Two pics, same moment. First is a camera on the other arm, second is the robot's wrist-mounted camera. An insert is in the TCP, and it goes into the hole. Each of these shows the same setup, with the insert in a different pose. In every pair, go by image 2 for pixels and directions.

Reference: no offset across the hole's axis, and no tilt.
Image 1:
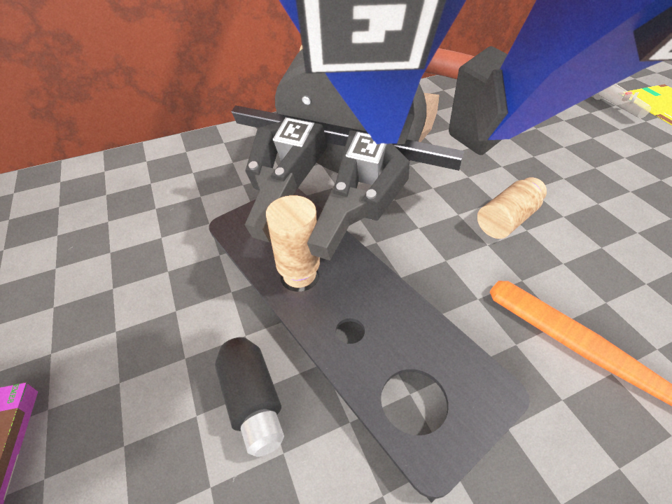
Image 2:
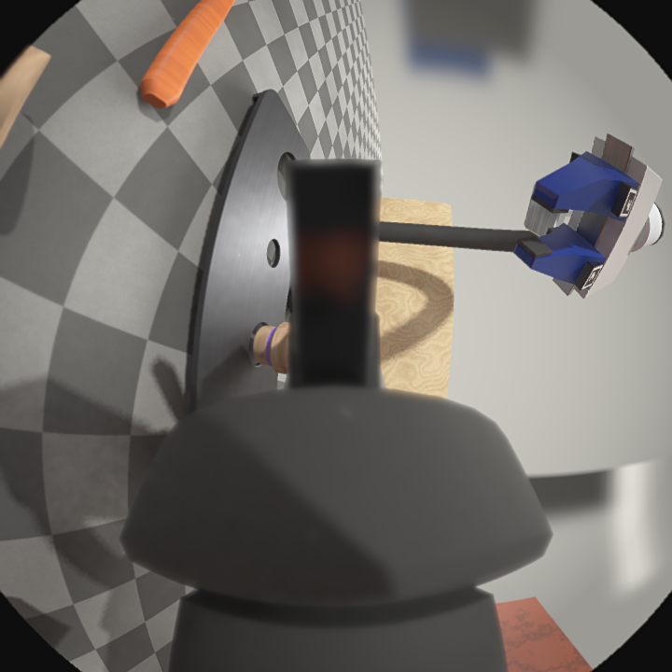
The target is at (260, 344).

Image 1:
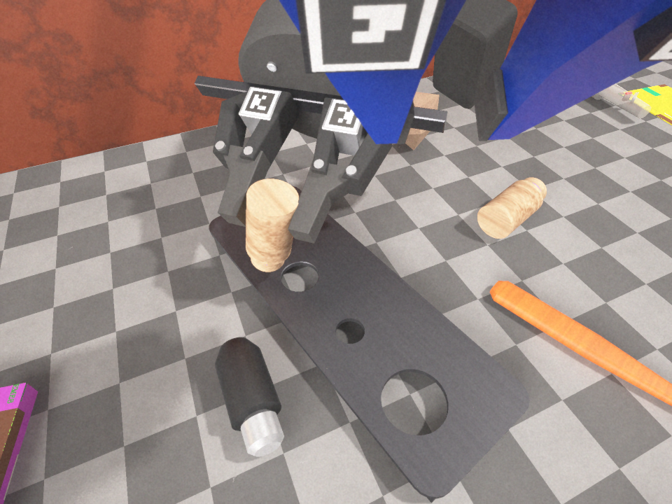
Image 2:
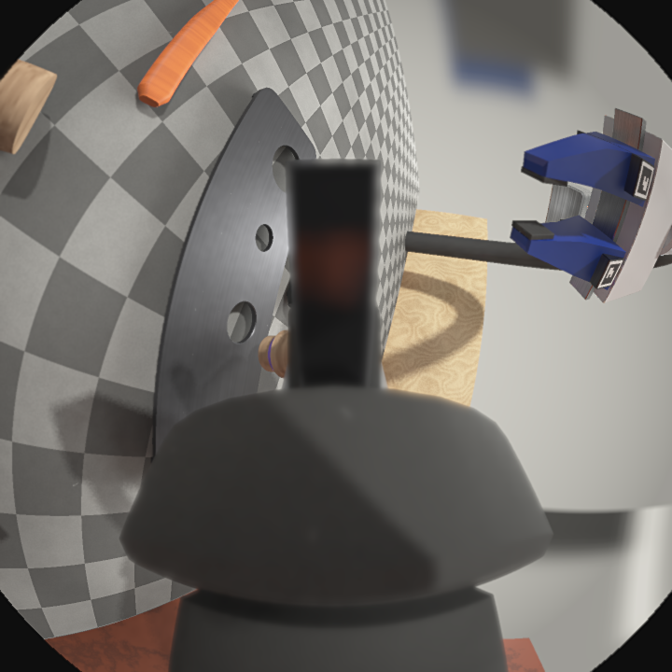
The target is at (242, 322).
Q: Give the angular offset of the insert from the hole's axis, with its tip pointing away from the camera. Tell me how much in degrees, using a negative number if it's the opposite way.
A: 7
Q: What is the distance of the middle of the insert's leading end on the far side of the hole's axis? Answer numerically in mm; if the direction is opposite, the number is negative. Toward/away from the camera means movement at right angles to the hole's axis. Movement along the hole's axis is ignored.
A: 11.9
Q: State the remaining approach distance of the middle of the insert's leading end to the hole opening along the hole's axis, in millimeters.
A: 11.7 mm

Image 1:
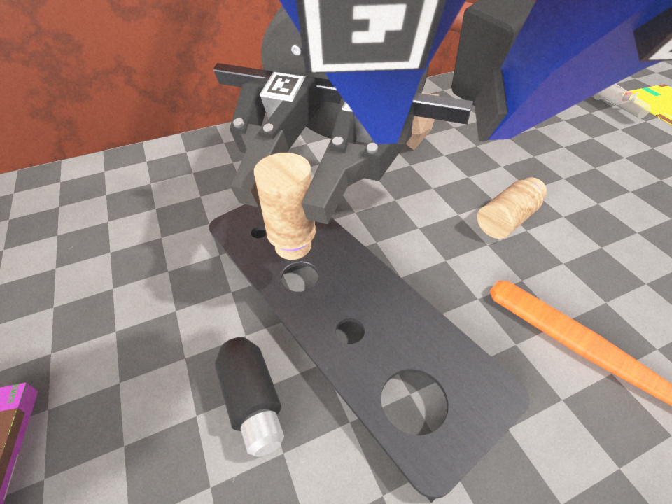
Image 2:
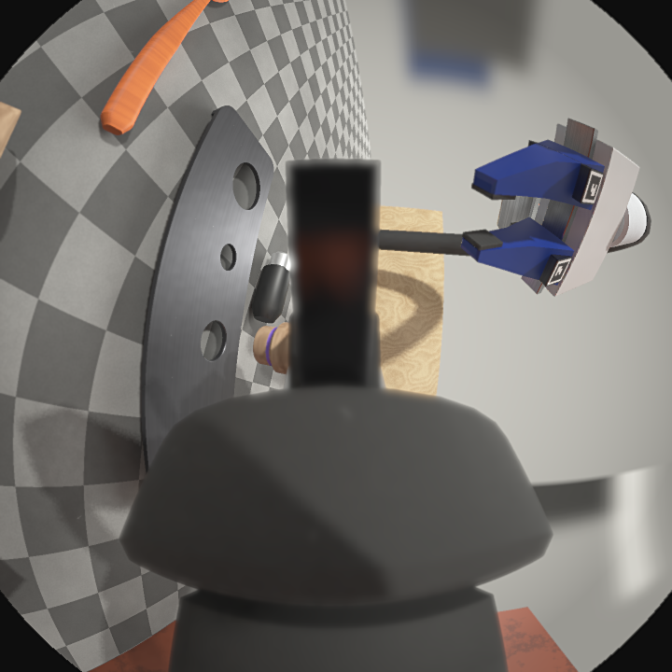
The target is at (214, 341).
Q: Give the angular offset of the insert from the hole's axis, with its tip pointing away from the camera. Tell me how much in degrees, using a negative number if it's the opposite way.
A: 0
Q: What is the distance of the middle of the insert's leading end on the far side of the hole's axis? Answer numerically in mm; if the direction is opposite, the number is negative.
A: 2.2
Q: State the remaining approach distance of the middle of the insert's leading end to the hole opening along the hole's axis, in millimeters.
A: 26.7 mm

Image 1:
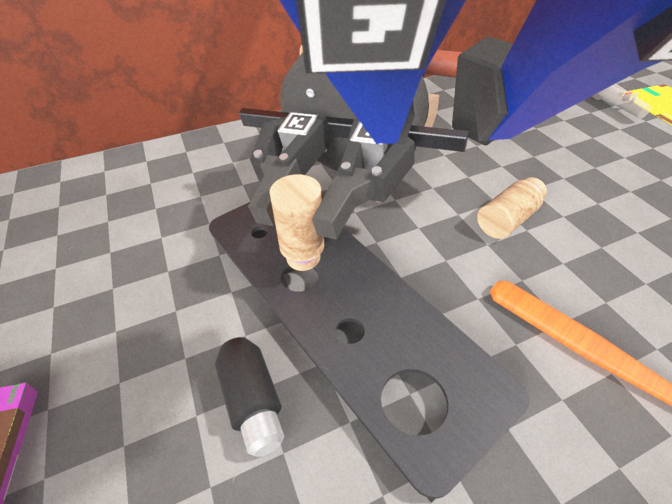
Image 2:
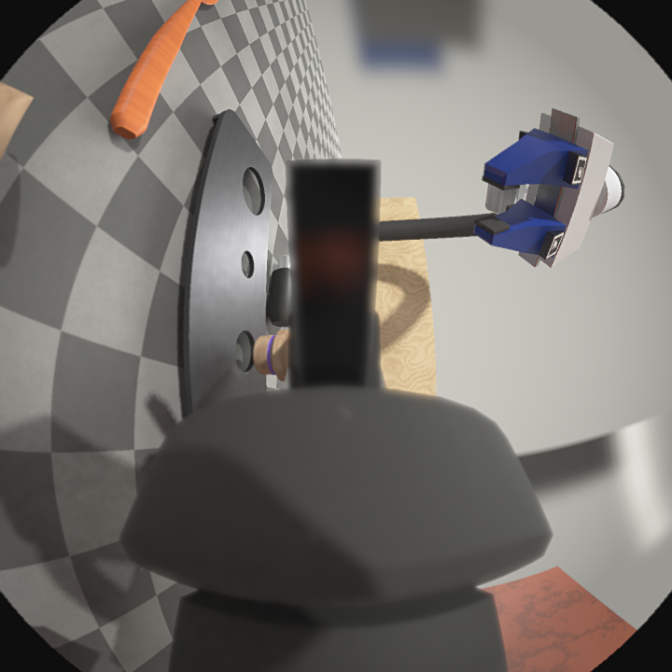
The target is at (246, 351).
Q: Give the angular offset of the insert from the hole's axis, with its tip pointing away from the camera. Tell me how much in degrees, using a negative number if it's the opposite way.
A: 0
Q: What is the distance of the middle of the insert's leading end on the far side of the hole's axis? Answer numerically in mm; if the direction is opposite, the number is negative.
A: -4.2
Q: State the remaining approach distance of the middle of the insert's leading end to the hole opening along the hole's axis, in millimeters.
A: 10.4 mm
